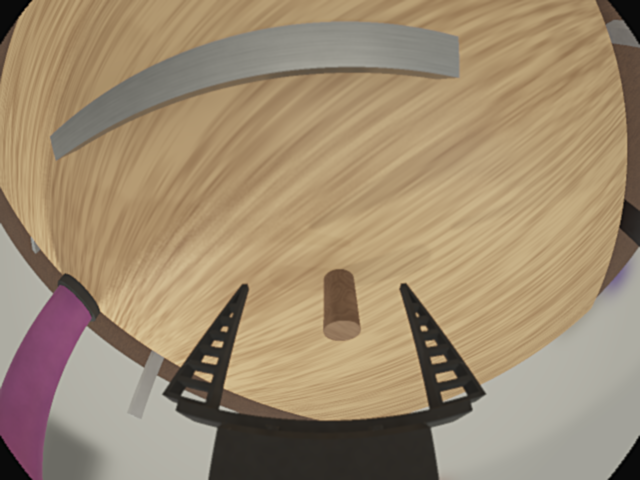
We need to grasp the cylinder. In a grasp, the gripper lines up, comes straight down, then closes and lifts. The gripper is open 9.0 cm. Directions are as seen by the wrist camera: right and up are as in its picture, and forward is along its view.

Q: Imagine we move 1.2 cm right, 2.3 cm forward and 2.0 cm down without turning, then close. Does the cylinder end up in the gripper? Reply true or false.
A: true

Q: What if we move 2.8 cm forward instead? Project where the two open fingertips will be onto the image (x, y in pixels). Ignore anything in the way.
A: [260, 278] and [386, 278]

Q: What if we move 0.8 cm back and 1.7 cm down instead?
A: [246, 317] and [402, 316]

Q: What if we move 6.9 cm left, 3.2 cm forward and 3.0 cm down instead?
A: [185, 310] and [290, 318]
